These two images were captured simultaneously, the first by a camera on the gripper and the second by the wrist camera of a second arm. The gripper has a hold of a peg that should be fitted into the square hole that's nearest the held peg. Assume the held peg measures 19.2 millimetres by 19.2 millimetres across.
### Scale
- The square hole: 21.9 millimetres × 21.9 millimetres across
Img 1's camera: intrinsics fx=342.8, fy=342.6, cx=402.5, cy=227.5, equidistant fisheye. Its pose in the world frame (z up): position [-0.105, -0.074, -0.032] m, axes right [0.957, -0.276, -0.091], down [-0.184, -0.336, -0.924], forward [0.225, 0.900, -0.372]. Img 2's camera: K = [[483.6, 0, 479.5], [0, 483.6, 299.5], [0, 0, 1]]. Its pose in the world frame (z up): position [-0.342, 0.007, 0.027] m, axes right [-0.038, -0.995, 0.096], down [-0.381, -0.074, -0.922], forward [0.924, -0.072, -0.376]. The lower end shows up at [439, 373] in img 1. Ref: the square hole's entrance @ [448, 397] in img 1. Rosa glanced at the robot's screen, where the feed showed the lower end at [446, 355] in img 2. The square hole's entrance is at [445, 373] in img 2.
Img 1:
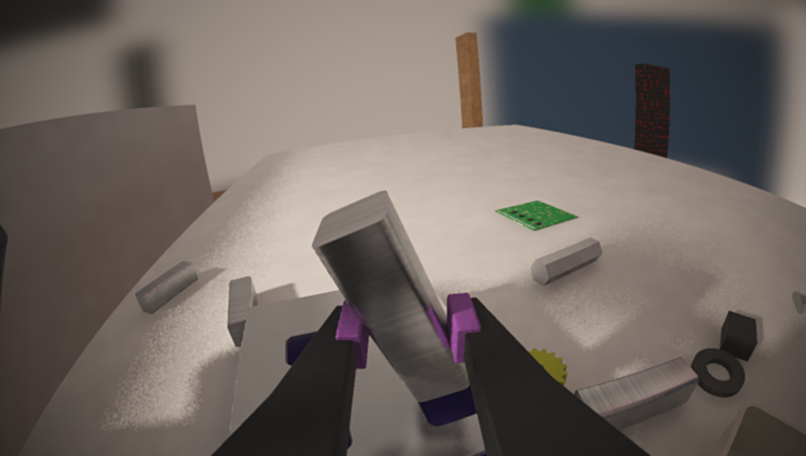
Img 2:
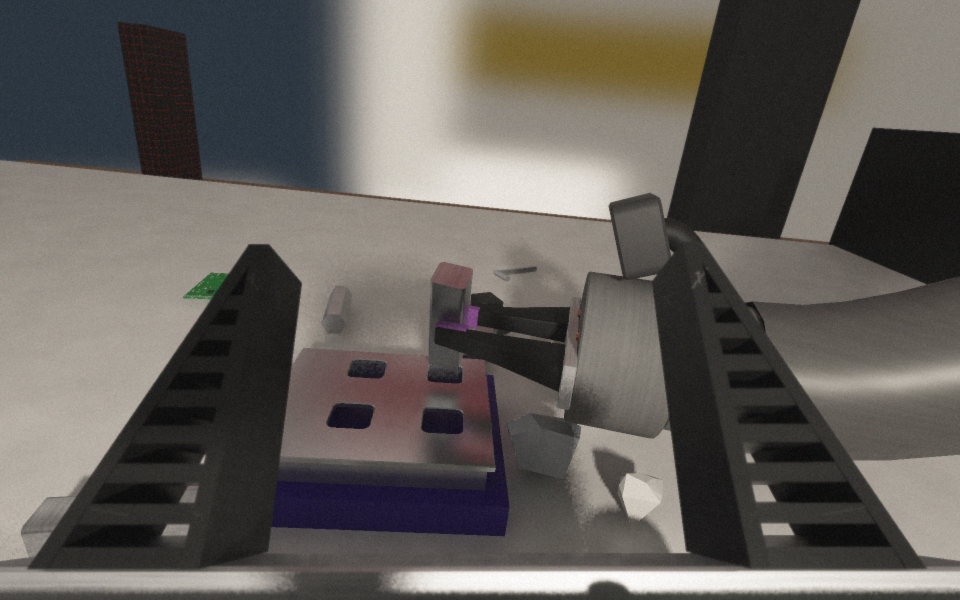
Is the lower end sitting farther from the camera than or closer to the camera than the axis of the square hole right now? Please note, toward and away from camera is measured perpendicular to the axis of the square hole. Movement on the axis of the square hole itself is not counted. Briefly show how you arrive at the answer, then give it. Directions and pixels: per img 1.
Img 1: lower end at [439, 373], square hole at [448, 397]
Img 2: lower end at [446, 355], square hole at [445, 373]
Let g be the gap along the axis, d the offset away from img 1's camera, and s the offset to the right in img 1
s ≈ -3.0 mm
In img 1 it looks 8.3 mm out along the axis: 0.63 g + 0.77 d + 0.01 s = 8.3
In img 2 it looks -0.2 mm across the axis (right is positive): -0.94 d + 0.34 s = -0.2
Solving: g = 14.3 mm, d = -0.9 mm
Answer: closer
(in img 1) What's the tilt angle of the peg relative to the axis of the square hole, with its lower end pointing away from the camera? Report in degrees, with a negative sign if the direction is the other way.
6
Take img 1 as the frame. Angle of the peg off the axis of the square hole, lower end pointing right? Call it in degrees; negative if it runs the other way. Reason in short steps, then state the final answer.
Lower end at [439, 373]
50 mm back along its center line: [375, 261]
If it were straight, that would be at [433, 240]
The difference has a component of 57.8 px left
At about 3.82 px/mm, that's 57.8 / 3.82 = 15.1 mm
Its back end leans asin(15.1 / 50) = 18° that way, so its lower end points right
Answer: 18
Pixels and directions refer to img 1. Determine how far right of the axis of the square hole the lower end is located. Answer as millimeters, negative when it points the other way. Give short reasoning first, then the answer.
Lower end at [439, 373], square hole at [448, 397]
Gap along the axis ≈ 14.1 mm
Pushed straight in, it lands at [440, 399]
Its miss has a component of 8.2 px left
Scale that way ≈ 2.73 px/mm
Offset = 8.2 / 2.73 = 3.0 mm
Answer: -3.0
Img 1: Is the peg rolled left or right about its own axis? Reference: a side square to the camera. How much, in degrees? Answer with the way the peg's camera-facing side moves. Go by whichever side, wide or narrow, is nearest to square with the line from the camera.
left, 16 degrees
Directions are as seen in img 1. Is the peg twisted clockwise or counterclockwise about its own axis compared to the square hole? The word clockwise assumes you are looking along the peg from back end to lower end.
clockwise
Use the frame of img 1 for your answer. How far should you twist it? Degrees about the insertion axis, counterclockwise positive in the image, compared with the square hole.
+15
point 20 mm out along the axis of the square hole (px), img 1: [448, 359]
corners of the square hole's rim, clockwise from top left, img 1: [411, 385], [464, 369], [488, 408], [430, 428]
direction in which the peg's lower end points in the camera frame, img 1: [0.39, 0.82, 0.42]
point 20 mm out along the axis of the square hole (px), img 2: [447, 345]
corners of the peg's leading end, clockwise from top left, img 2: [436, 341], [465, 349], [456, 371], [426, 363]
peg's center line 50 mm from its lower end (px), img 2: [450, 294]
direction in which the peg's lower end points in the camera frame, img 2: [-0.09, 0.75, 0.65]
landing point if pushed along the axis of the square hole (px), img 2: [444, 375]
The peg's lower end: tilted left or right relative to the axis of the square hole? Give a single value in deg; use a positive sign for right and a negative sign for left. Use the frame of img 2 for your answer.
0
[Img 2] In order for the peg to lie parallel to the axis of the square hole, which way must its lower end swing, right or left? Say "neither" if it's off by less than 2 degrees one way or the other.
neither
